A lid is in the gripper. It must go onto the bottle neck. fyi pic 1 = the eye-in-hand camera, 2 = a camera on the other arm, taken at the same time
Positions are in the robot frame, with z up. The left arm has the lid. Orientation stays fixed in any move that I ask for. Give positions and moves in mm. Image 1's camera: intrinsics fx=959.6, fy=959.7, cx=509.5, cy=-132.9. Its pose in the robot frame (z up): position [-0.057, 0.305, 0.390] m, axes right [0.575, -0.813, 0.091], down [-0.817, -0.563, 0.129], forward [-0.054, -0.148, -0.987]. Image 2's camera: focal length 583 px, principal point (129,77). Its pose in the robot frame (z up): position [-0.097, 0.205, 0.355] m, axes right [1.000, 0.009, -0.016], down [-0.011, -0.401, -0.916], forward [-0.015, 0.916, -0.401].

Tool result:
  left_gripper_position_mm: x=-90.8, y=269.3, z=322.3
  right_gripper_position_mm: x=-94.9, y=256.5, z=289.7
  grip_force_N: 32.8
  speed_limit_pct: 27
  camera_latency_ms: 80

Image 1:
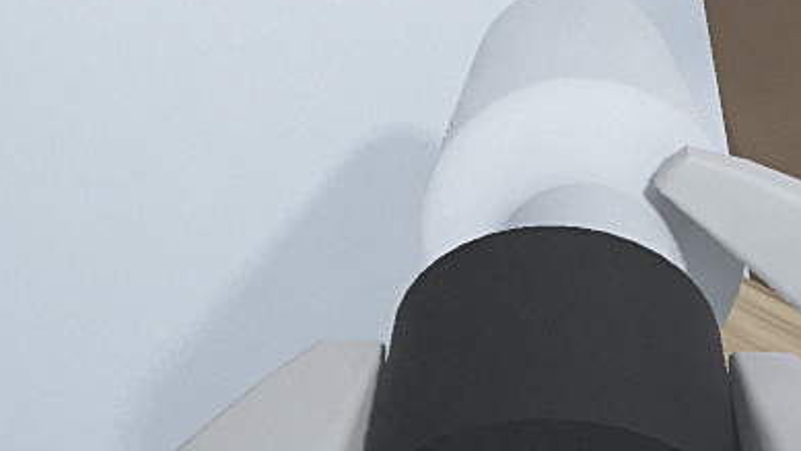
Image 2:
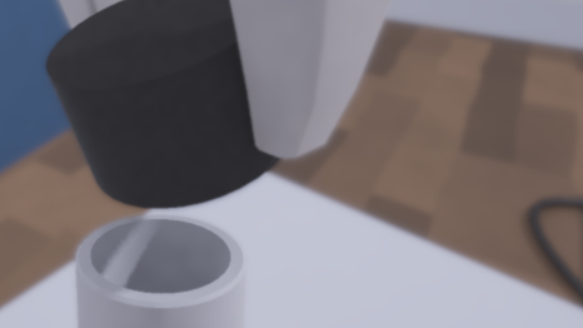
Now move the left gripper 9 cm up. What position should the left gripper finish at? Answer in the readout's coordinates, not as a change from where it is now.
x=-90.8, y=269.3, z=412.3
